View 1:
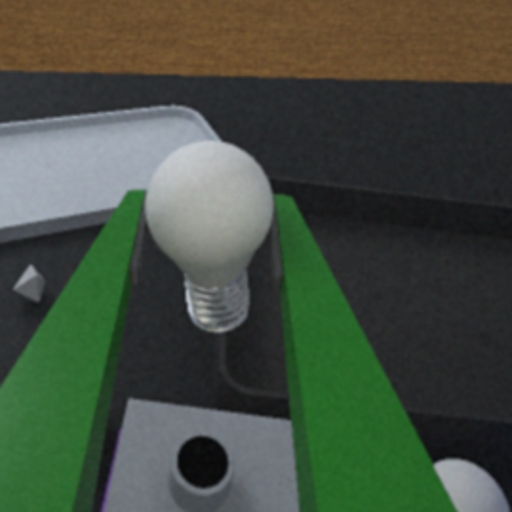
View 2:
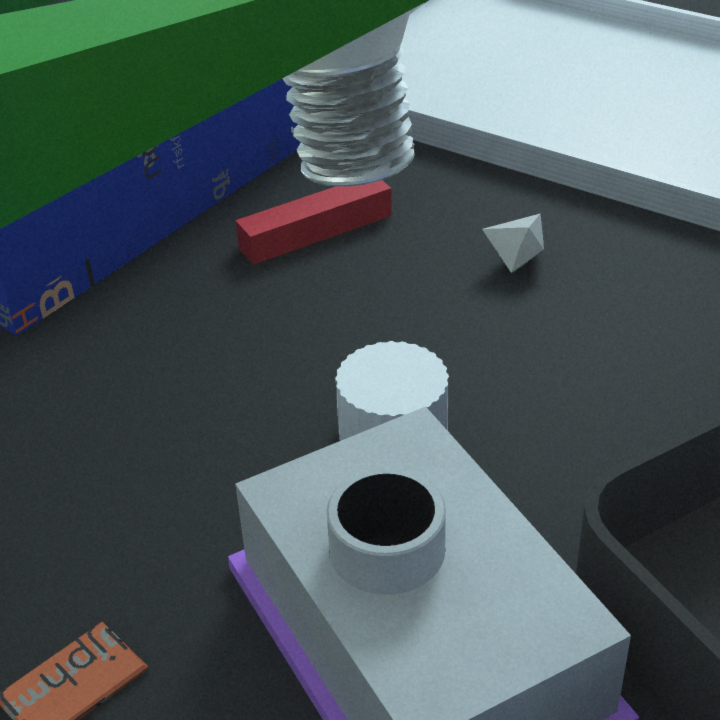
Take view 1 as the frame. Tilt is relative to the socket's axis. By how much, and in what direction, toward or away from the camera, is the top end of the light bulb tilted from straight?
2° toward the camera

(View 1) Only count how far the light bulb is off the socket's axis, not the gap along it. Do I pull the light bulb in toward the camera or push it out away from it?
Push it out away from the camera, 1.6 mm.

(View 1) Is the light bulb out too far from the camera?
No

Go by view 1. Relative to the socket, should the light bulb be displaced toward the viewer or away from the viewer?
Away from the viewer

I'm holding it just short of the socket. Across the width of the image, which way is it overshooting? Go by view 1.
To the left.

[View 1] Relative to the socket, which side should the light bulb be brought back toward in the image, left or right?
Right

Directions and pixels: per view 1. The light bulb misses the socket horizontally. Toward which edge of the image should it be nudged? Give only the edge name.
right

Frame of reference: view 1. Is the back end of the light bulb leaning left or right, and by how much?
Left, 11°

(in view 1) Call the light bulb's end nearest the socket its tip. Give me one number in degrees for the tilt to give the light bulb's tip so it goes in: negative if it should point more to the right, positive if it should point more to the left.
+11°
